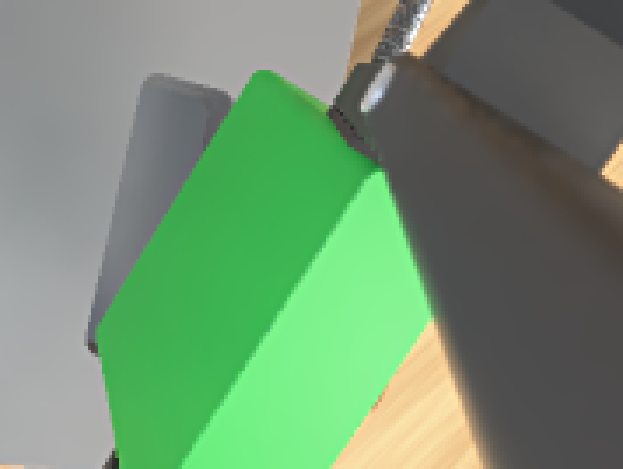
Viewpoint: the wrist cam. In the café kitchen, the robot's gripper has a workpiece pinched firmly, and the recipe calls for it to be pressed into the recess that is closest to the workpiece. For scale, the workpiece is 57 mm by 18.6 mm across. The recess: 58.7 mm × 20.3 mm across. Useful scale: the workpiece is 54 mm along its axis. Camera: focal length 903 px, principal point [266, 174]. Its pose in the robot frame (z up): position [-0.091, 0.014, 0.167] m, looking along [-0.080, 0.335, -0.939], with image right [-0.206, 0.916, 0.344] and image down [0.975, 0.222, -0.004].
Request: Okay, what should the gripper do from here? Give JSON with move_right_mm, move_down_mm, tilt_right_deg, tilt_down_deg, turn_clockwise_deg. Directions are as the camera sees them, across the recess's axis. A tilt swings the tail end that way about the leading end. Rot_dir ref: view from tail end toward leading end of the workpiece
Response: {"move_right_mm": -2.7, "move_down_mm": -0.1, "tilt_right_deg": 4, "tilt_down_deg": -19, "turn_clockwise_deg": -14}
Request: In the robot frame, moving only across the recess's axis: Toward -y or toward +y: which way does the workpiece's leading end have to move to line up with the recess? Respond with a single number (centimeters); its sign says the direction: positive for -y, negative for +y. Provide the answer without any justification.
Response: 0.27
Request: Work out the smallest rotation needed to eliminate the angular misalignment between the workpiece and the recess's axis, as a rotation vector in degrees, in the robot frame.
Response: [0, -19, 0]
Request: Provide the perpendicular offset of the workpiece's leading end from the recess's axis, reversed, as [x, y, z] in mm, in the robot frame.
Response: [0.5, -2.7, 0.0]
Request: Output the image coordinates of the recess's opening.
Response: [161, 220]
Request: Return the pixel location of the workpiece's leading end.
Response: [216, 227]
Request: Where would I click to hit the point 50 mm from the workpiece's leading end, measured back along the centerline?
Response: [300, 375]
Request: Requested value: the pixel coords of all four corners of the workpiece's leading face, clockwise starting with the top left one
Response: [258, 62], [344, 114], [178, 377], [89, 339]
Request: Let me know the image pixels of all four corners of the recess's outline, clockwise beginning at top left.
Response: [145, 69], [237, 94], [178, 369], [81, 353]
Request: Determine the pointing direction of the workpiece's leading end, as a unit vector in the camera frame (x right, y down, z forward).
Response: [-0.26, -0.32, 0.91]
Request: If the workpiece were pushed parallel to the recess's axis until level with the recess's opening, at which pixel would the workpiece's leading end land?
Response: [174, 220]
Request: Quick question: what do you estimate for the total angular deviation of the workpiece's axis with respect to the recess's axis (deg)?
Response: 19°
